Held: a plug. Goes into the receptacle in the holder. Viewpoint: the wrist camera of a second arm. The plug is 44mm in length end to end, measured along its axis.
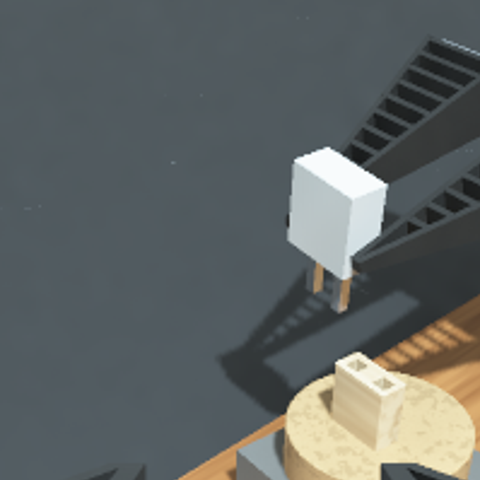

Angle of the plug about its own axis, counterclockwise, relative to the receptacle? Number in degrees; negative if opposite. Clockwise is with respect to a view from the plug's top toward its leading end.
0
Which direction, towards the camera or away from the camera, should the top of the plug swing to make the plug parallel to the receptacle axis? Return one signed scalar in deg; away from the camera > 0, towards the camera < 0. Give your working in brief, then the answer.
If it were straight, the plug would be seen about 59° from end-on
It's seen about 54° from end-on
Its top leans 59 - 54 = 5° towards the camera, so its leading end points away from the camera
=> 5
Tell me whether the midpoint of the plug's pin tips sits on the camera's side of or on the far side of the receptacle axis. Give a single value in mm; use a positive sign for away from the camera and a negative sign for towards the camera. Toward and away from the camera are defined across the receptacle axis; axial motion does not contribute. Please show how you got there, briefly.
Leading end at (326, 298), receptacle at (370, 372)
Gap along the axis ≈ 17.4 mm
Pushed straight in, it lands at (322, 345)
Its miss has a component of 22.9 px away from the camera
Scale that way ≈ 1.8 px/mm
Offset = 22.9 / 1.8 = 12.7 mm
=> 12.7
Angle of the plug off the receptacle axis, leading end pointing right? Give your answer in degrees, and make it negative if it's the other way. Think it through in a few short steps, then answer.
Leading end at (326, 298)
30 mm back along its center line: (335, 215)
If it were straight, that would be at (333, 210)
The difference has a component of 2.5 px right
At about 3.43 px/mm, that's 2.5 / 3.43 = 0.7 mm
Its top leans asin(0.7 / 30) = 1° that way, so its leading end points left
=> -1
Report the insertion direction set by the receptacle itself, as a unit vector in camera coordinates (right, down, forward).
[-0.03, 0.78, 0.63]
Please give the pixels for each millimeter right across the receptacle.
3.2
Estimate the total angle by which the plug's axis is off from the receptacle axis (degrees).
5°
